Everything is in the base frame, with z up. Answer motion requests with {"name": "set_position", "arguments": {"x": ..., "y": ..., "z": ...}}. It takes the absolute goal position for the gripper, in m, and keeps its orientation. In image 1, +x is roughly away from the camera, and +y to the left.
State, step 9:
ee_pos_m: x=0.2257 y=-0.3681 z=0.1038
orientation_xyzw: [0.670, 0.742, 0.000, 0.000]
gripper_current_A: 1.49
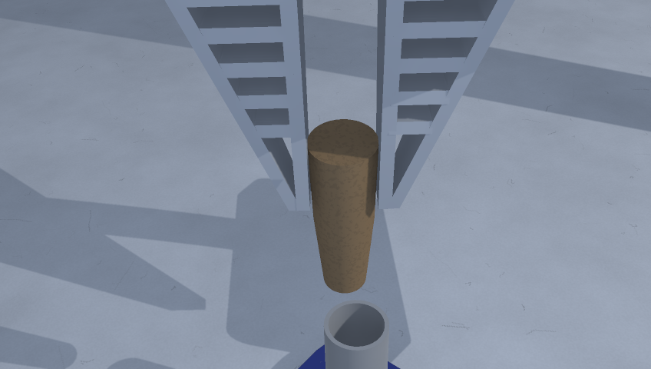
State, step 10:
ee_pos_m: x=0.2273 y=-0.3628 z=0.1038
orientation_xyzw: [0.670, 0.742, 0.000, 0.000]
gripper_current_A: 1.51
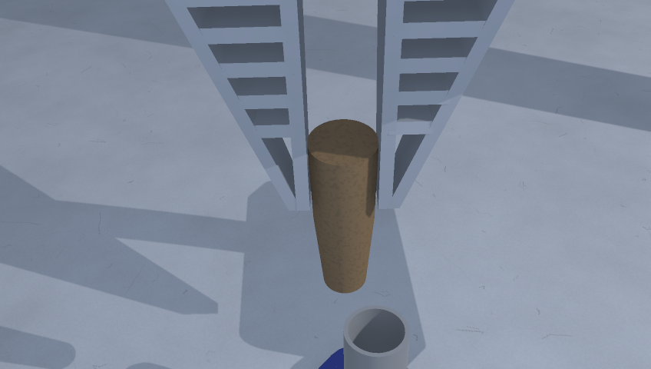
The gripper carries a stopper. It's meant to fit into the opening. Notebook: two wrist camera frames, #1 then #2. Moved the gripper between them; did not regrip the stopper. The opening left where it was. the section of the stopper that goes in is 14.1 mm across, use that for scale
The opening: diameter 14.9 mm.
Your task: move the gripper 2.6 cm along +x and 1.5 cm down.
{"name": "set_position", "arguments": {"x": 0.2533, "y": -0.3628, "z": 0.0888}}
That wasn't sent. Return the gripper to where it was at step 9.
{"name": "set_position", "arguments": {"x": 0.2257, "y": -0.3681, "z": 0.1038}}
